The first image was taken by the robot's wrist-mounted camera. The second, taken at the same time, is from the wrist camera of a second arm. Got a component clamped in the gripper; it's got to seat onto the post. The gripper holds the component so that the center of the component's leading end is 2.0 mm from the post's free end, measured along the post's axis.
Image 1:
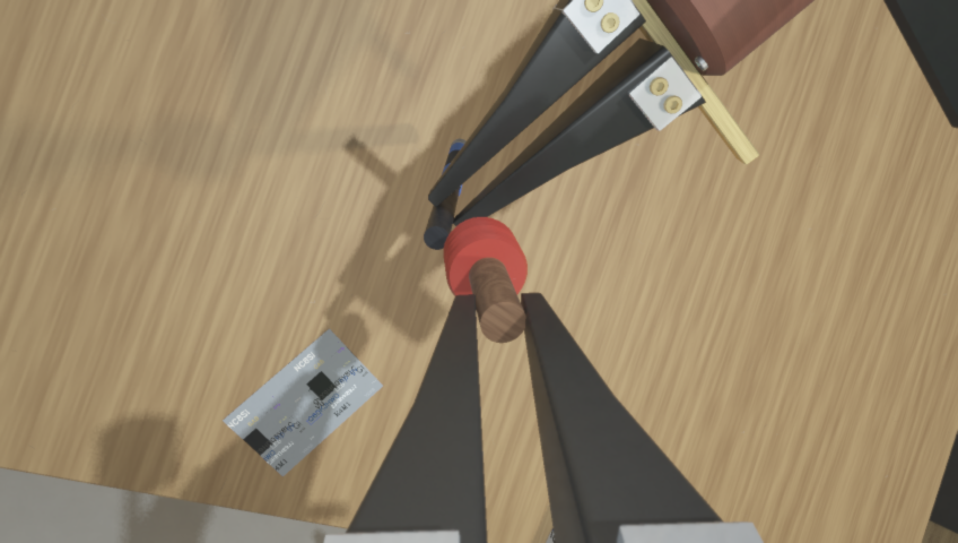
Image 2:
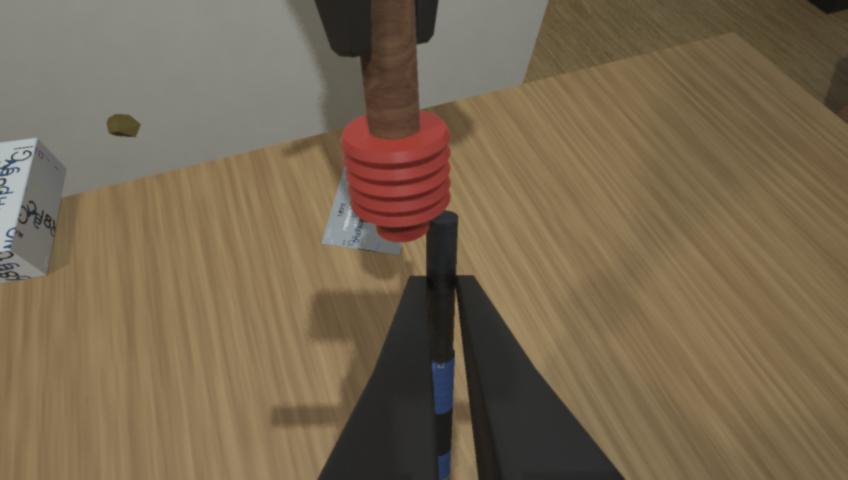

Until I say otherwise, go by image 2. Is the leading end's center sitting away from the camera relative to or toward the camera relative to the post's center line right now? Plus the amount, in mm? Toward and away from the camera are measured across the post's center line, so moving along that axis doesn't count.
toward, 11 mm
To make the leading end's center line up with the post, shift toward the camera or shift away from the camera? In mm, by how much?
away, 11 mm
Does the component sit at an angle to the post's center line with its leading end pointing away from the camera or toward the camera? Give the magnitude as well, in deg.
away, 10.0 degrees
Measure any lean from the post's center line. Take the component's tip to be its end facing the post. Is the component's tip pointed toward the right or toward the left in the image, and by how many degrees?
Toward the right, 2.2°
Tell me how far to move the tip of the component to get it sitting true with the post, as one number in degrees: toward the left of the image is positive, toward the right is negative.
2.2°
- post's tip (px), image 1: (436, 238)
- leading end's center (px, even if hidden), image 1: (477, 243)
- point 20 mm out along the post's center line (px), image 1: (429, 262)
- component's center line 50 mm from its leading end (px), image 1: (497, 304)
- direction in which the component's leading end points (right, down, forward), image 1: [-0.10, -0.40, 0.91]
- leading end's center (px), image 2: (402, 226)
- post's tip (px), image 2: (442, 216)
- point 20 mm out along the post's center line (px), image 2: (443, 152)
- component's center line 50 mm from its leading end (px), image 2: (386, 37)
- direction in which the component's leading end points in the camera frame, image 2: [0.05, 0.79, 0.61]
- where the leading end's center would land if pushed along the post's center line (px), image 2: (402, 232)
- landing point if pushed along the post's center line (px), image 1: (477, 241)
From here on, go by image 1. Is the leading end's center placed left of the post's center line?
no
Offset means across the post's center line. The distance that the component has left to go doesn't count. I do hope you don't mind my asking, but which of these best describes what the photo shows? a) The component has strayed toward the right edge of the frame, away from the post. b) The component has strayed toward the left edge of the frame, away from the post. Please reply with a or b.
a
